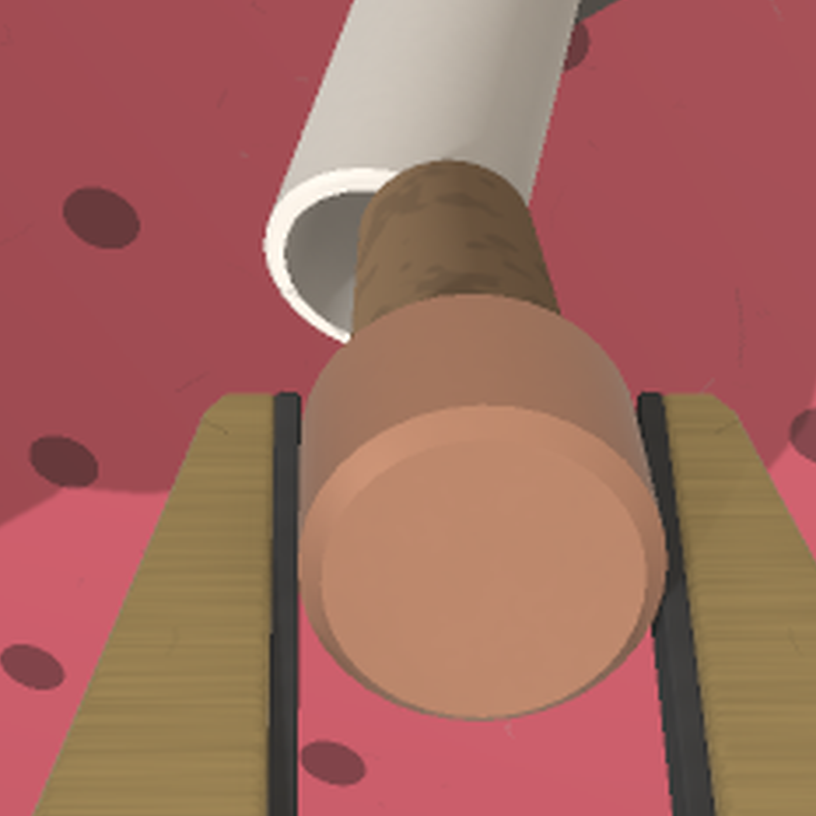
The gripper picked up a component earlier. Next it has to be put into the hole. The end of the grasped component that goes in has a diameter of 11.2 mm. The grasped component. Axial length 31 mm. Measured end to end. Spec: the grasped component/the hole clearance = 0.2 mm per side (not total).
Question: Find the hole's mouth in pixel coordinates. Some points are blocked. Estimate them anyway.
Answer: [383, 269]
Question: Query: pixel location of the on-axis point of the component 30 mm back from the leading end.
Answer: [482, 566]
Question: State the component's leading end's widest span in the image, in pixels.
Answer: 176 px
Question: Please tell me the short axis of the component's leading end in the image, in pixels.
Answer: 158 px
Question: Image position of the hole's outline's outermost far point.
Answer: [362, 339]
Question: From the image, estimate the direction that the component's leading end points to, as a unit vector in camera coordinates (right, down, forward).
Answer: [0.00, -0.32, 0.95]
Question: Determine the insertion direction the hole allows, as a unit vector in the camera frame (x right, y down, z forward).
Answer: [0.23, -0.54, 0.81]
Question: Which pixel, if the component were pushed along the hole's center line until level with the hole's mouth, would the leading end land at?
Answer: [452, 218]
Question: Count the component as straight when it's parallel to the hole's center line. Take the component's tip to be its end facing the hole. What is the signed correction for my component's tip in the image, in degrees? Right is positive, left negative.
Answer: 10°
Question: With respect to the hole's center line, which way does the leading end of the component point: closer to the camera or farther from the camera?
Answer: Farther
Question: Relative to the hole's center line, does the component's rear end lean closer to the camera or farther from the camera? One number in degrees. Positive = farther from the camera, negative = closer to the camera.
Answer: -18
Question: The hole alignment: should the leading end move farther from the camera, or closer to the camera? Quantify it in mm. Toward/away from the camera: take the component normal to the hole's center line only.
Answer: Farther, 5.3 mm
